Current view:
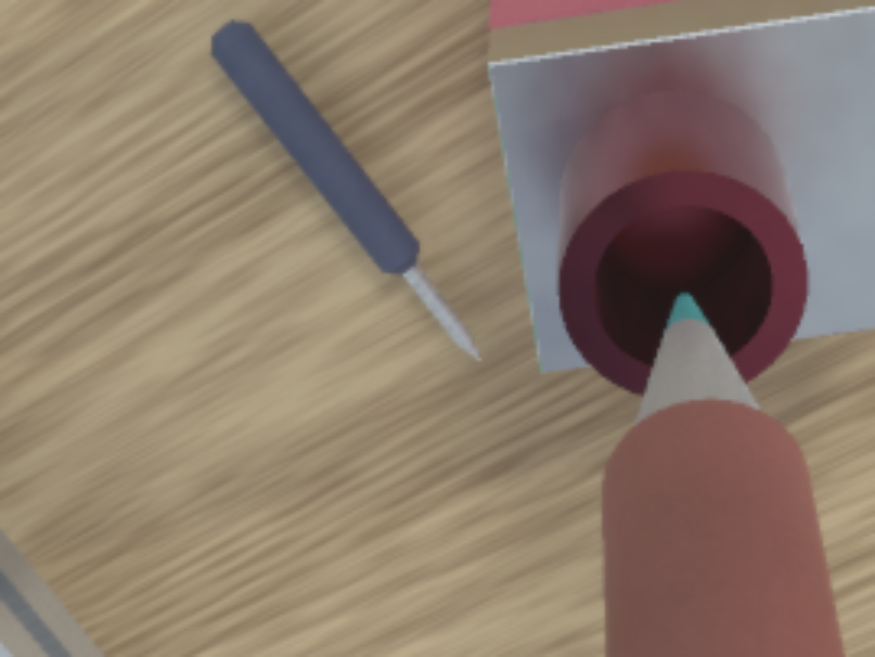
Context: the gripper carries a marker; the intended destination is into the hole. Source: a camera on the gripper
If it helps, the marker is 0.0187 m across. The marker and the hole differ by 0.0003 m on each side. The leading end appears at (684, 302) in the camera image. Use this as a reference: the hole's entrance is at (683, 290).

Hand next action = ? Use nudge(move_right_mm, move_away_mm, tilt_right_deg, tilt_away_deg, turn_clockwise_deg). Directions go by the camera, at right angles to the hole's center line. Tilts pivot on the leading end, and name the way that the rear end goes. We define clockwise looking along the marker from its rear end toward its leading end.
nudge(0.0, 0.0, 0, 0, 0)
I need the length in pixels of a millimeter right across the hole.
9.4
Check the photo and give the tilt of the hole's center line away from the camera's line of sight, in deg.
25°
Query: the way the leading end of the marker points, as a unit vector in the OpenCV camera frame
[0.00, -0.58, 0.82]
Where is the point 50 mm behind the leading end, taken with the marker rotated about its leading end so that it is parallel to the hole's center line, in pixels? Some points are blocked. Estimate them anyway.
(712, 555)
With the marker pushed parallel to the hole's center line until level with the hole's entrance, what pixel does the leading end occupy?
(683, 290)
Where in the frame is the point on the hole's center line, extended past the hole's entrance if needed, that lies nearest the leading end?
(684, 302)
